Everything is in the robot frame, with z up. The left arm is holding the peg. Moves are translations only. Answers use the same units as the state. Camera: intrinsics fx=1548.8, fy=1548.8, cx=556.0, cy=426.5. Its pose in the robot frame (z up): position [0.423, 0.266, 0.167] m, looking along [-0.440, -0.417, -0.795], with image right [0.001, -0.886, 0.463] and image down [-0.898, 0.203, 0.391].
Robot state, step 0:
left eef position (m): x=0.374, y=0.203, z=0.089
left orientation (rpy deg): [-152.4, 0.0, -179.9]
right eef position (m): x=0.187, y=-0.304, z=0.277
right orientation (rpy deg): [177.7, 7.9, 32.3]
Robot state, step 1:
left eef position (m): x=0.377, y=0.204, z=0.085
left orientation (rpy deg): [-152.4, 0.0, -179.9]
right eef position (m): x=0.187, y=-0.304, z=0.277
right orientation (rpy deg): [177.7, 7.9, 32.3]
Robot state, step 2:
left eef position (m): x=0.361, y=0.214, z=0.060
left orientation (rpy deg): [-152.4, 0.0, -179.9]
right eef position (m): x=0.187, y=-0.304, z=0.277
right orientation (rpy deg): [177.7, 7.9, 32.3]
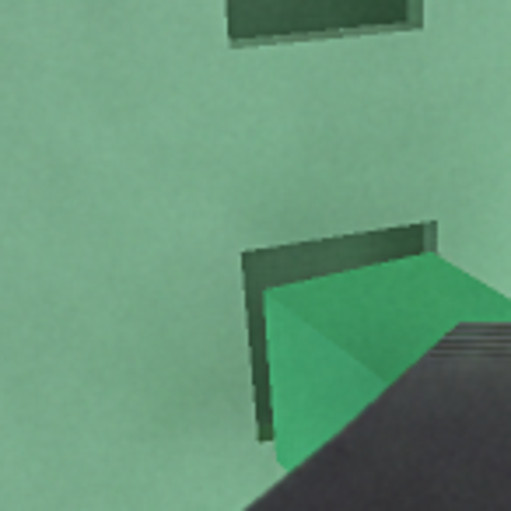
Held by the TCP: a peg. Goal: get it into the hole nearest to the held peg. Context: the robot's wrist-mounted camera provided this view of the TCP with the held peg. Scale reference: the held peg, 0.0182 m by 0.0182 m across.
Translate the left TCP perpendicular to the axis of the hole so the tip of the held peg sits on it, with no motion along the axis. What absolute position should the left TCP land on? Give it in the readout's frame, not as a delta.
x=0.361, y=0.212, z=0.060
